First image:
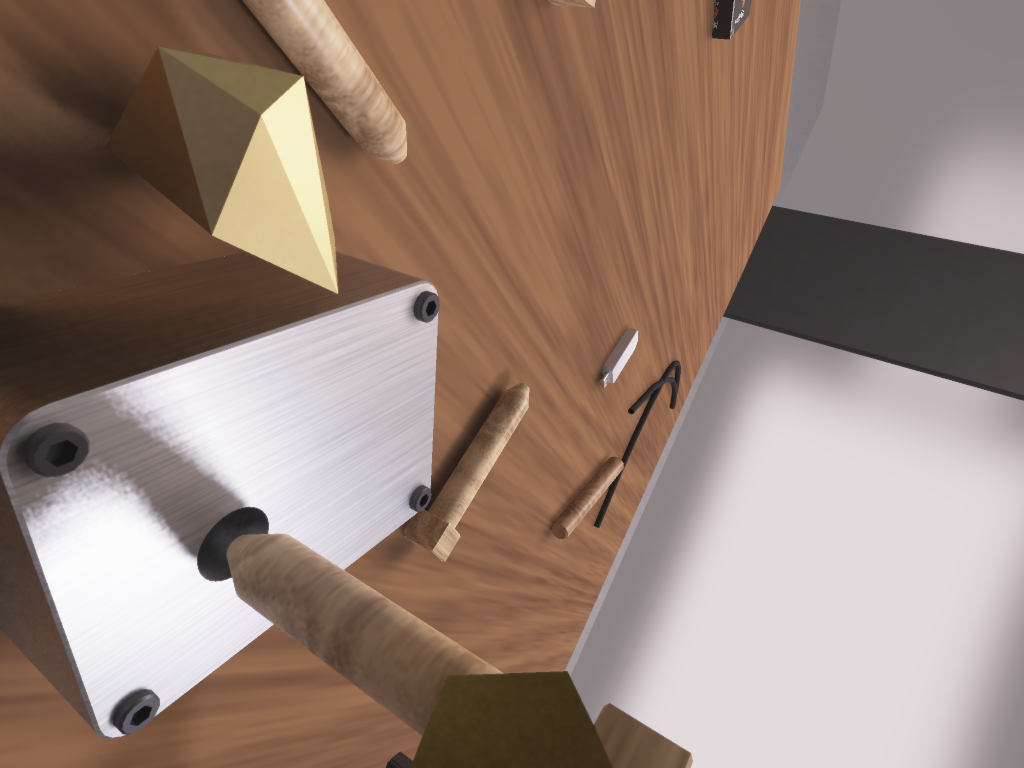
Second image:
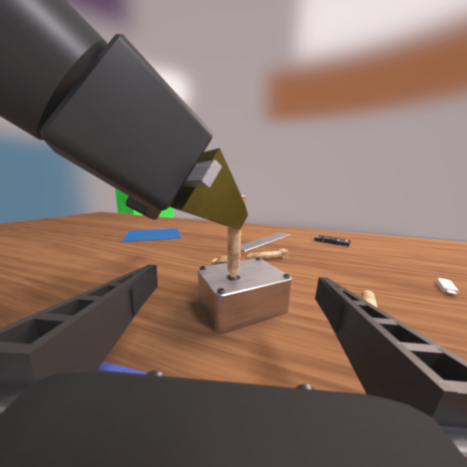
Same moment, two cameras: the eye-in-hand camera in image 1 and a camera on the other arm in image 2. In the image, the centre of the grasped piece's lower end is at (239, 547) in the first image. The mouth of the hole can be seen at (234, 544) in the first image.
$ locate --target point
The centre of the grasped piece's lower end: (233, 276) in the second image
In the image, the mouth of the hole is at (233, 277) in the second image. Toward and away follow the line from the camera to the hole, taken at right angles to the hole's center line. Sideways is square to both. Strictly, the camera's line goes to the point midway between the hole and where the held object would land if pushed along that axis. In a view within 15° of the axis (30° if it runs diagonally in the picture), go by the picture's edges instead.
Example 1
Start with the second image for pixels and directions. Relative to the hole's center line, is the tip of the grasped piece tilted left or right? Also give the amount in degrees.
0 degrees
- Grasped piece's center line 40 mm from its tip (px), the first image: (419, 673)
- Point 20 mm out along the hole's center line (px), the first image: (315, 600)
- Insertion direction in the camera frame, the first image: [-0.84, -0.33, 0.44]
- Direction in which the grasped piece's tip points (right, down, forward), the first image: [-0.84, -0.33, 0.44]
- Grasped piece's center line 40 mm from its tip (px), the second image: (234, 235)
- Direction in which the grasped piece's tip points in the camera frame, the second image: [-0.02, 0.97, 0.23]
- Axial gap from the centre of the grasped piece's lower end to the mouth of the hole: 1.2 mm
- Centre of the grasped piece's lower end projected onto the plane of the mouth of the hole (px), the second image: (233, 277)
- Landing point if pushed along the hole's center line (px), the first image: (234, 544)
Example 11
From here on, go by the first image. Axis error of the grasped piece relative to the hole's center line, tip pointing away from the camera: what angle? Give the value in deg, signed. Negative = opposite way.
0
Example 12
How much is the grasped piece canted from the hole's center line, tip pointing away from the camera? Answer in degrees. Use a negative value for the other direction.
0
